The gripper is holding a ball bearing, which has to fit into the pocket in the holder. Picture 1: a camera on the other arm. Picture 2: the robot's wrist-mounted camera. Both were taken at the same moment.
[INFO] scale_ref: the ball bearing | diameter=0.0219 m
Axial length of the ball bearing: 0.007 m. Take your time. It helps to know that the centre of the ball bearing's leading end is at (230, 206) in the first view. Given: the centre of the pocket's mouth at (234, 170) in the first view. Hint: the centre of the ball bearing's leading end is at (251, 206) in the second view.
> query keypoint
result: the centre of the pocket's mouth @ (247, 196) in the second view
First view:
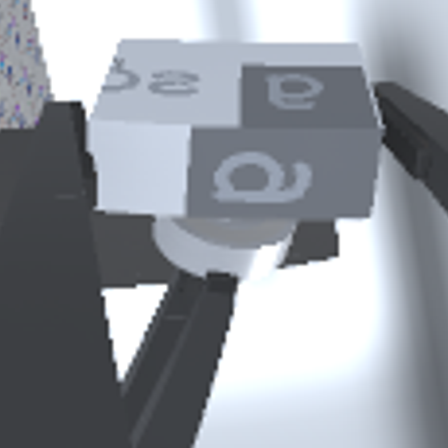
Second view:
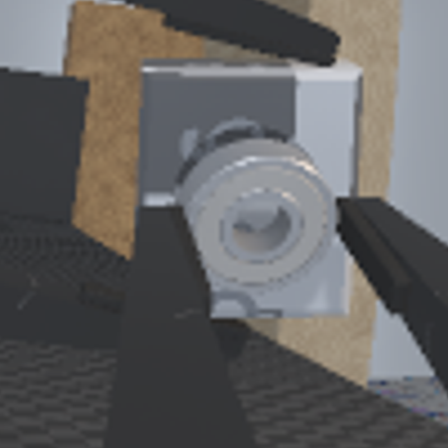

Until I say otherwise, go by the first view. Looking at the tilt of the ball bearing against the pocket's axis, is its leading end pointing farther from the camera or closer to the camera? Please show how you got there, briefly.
Leading end at (230, 206)
10 mm back along its center line: (215, 250)
If it were straight, that would be at (226, 256)
The difference has a component of 3.6 px farther from the camera
At about 3.19 px/mm, that's 3.6 / 3.19 = 1.1 mm
Its rear end leans asin(1.1 / 10) = 6° that way, so its leading end points closer to the camera
Answer: Closer

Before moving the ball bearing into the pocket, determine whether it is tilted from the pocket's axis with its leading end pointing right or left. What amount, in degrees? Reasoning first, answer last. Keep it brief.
Leading end at (230, 206)
10 mm back along its center line: (215, 250)
If it were straight, that would be at (226, 256)
The difference has a component of 10.8 px left
At about 6.19 px/mm, that's 10.8 / 6.19 = 1.7 mm
Its rear end leans asin(1.7 / 10) = 10° that way, so its leading end points right
Answer: Right, 10°

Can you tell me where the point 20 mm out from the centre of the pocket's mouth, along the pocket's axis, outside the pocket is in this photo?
(224, 271)

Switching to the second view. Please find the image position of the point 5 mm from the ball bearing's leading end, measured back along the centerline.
(258, 220)

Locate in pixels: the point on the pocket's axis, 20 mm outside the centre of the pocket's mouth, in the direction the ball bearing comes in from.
(260, 229)

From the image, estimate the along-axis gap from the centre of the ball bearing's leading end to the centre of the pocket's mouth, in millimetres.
6.8 mm

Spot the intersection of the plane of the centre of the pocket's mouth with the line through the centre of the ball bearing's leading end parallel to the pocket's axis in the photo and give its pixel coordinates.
(247, 196)

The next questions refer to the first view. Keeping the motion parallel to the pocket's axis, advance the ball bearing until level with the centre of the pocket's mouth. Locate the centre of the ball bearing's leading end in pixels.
(234, 170)
